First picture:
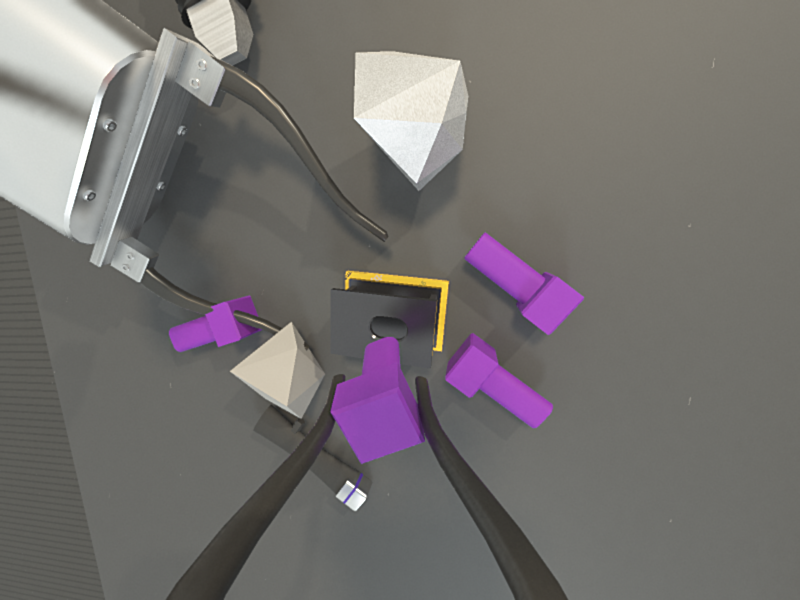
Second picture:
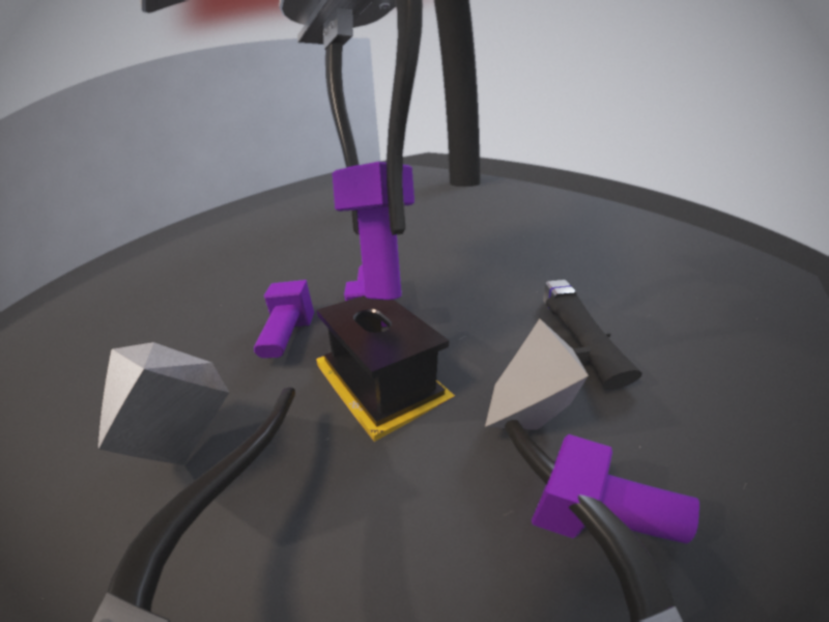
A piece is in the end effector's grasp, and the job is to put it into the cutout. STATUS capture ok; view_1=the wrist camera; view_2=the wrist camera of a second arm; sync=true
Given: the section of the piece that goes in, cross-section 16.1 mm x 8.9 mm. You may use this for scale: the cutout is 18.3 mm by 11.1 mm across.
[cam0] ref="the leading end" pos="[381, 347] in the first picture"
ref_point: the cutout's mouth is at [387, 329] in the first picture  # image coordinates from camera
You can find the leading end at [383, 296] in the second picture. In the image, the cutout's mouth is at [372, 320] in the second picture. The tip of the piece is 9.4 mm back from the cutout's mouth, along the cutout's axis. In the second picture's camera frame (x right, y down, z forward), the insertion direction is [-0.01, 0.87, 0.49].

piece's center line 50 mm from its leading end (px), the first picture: [379, 423]
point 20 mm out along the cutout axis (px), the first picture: [376, 345]
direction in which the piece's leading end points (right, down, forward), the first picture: [-0.03, -0.34, 0.94]
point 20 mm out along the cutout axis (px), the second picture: [369, 276]
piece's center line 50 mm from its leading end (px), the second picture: [373, 173]
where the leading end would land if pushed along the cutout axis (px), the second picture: [384, 316]
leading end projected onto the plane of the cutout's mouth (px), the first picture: [386, 340]

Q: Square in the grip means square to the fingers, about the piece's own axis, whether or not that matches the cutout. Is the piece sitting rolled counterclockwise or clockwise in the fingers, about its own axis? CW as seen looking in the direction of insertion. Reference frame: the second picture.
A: counterclockwise

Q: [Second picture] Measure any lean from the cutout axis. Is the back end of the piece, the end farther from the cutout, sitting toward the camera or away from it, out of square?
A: Away from it

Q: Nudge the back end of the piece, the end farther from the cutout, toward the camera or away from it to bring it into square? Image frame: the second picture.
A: Toward the camera

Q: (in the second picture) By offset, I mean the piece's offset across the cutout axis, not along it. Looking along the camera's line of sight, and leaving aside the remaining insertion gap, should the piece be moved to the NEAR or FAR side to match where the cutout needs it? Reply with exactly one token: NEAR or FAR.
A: NEAR

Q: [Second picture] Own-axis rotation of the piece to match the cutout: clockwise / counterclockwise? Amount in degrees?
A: clockwise, 25 degrees

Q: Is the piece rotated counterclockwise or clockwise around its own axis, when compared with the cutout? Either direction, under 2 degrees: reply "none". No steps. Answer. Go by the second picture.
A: counterclockwise

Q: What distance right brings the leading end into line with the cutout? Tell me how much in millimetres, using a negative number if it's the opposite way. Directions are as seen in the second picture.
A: -5
